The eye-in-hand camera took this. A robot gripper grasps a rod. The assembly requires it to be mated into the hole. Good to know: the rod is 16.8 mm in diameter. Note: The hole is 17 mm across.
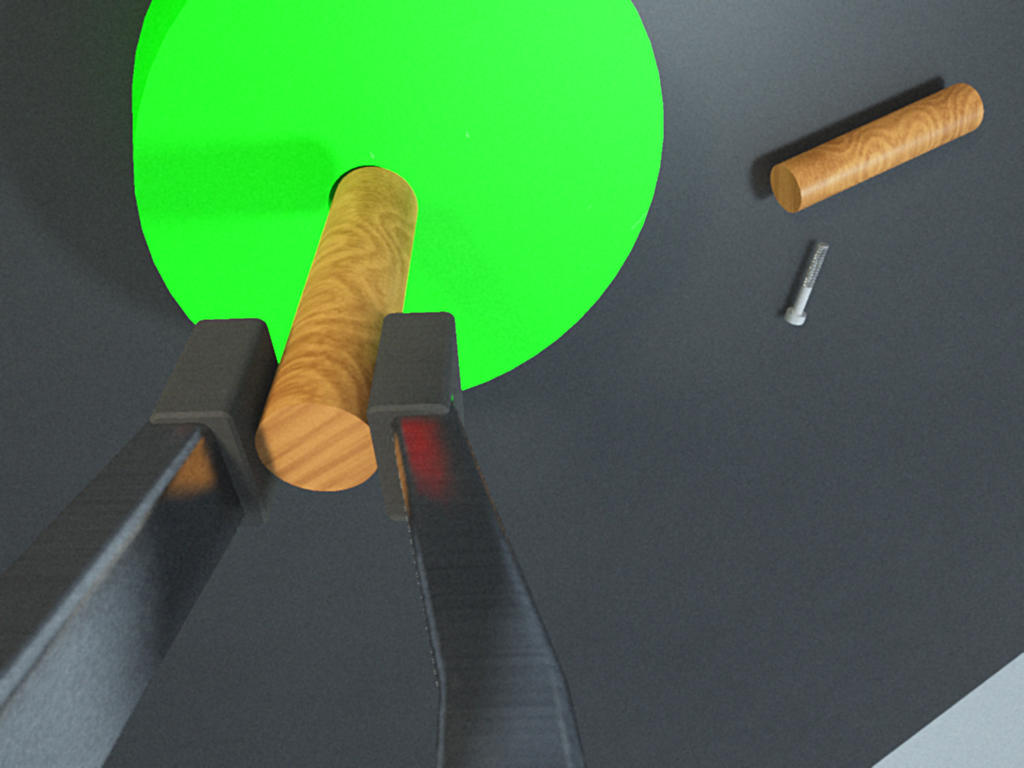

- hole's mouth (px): (366, 201)
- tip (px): (376, 205)
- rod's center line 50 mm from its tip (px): (339, 359)
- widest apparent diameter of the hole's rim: 77 px
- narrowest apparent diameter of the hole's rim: 70 px
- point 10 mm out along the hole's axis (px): (377, 221)
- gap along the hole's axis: 14.8 mm
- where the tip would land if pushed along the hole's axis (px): (360, 176)
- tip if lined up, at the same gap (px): (382, 232)
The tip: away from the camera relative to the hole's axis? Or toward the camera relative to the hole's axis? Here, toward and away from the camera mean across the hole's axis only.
toward
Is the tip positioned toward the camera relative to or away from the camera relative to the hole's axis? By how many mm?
toward, 6.0 mm
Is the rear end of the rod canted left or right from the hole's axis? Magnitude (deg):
left, 19°
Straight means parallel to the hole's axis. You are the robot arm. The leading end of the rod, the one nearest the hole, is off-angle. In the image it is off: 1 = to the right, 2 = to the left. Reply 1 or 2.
1
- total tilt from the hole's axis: 20°
